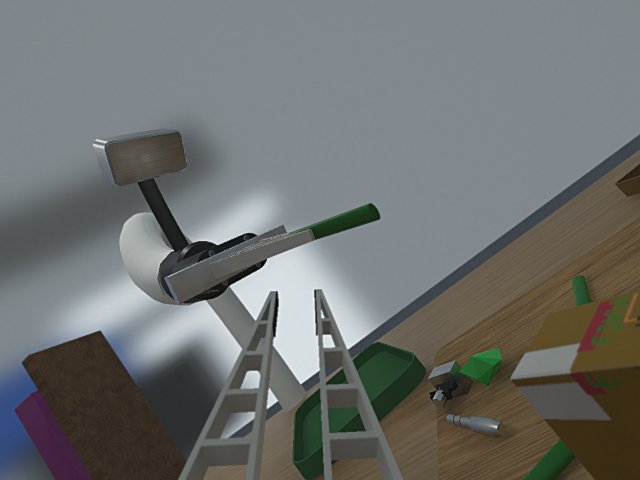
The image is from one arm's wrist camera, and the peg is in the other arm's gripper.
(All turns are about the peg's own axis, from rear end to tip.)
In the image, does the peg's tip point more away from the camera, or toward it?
toward
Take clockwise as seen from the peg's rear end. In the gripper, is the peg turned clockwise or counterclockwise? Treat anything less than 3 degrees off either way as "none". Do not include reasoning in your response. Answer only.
clockwise
